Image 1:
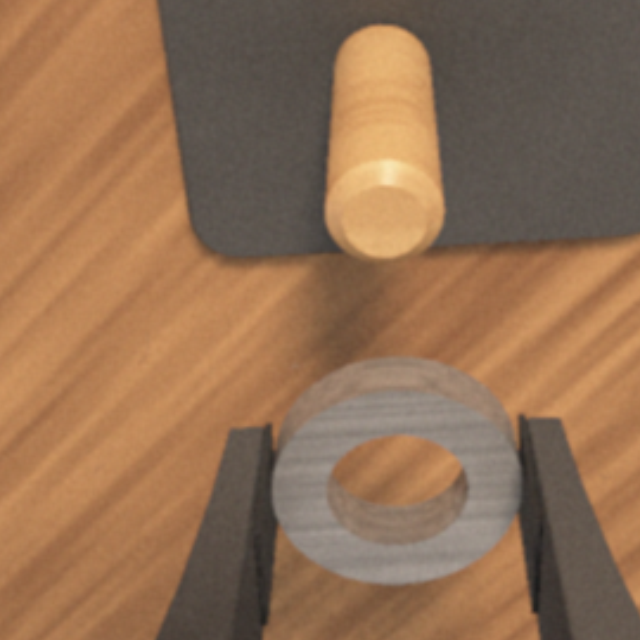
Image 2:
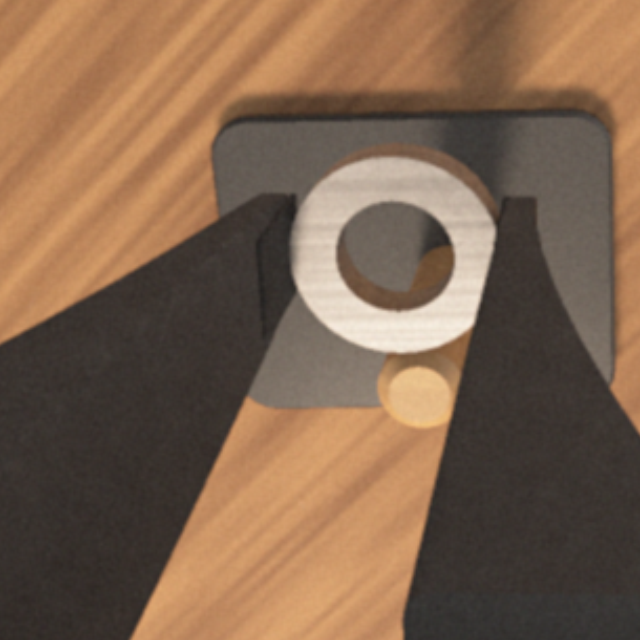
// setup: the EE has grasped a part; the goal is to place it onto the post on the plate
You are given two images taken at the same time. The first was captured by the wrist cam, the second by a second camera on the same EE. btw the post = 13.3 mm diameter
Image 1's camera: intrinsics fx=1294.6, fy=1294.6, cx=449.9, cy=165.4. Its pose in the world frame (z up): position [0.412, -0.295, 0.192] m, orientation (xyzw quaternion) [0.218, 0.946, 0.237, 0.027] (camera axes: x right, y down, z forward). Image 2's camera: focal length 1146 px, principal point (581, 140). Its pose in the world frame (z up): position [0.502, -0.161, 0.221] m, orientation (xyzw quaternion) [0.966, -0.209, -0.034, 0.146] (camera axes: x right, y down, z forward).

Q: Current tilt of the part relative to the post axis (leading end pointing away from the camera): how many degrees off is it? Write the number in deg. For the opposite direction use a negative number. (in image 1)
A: 0

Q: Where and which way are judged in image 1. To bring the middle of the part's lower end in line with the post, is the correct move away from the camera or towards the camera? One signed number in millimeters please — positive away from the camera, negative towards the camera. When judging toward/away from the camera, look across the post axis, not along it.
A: -28

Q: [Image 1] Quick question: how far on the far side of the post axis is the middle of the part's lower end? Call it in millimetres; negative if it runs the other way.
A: 28

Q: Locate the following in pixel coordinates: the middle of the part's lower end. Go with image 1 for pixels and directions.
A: (396, 453)

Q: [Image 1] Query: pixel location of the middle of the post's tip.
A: (384, 221)

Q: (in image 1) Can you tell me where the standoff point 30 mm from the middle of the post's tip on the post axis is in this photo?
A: (387, 387)

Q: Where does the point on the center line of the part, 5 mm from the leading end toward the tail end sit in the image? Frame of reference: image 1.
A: (397, 482)

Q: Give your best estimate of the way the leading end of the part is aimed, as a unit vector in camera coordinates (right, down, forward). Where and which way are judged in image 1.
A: [-0.05, -0.46, 0.89]

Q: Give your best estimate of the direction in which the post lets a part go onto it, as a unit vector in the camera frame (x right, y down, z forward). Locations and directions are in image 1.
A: [-0.05, -0.46, 0.89]

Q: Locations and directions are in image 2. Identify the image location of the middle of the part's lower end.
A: (402, 238)

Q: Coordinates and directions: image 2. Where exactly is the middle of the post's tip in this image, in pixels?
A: (419, 395)

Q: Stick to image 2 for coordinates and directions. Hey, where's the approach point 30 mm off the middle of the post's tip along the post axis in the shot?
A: (386, 516)

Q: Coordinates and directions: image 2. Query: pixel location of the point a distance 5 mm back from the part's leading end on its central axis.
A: (397, 253)

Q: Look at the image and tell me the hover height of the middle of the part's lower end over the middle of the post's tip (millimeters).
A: 6

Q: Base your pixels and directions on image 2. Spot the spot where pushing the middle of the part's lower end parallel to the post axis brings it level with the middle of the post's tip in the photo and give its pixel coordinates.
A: (409, 223)

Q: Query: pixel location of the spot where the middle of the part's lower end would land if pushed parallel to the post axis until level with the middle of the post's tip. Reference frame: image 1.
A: (395, 420)

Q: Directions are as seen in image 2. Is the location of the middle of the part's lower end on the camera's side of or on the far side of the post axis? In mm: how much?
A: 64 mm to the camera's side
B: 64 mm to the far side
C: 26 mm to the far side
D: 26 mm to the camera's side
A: D

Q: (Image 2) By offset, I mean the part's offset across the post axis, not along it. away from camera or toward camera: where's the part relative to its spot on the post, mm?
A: toward camera, 26 mm
